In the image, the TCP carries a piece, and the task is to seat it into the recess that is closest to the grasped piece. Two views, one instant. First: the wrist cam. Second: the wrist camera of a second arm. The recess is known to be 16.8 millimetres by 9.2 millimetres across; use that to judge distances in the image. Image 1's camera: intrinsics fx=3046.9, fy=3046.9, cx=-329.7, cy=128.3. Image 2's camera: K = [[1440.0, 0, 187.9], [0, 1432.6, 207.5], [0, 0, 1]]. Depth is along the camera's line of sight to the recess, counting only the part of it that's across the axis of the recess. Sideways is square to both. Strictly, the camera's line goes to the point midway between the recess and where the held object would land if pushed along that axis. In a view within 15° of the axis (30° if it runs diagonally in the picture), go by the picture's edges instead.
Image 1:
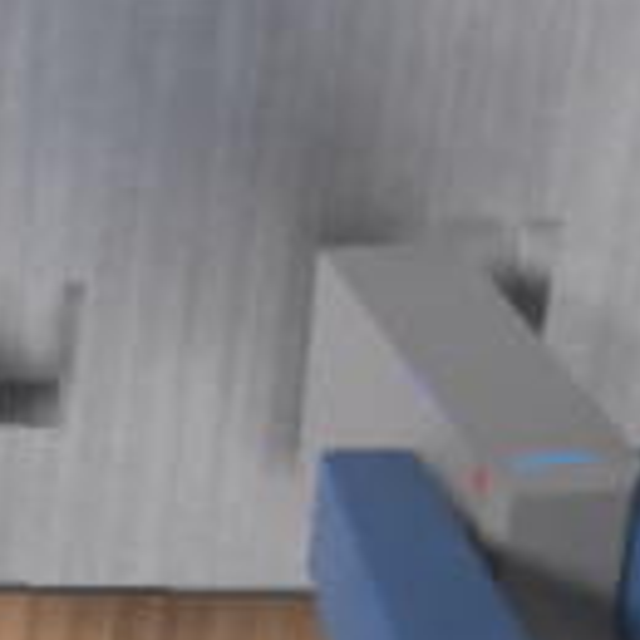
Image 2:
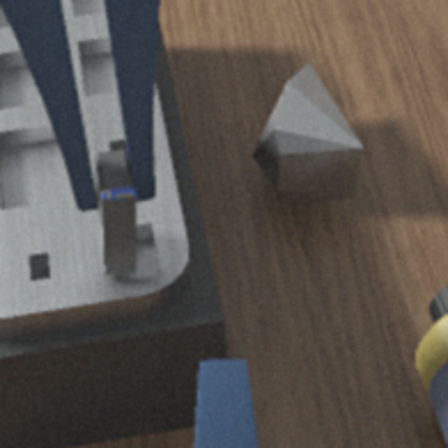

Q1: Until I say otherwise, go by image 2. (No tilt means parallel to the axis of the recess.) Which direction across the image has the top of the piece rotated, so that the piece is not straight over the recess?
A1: Right
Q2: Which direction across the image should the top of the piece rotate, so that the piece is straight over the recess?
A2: Left
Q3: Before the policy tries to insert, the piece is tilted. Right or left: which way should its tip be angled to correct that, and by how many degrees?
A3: Right, 6 degrees
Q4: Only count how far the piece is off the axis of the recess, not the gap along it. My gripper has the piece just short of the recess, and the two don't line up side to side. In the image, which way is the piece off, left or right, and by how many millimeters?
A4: Left, 4.4 mm
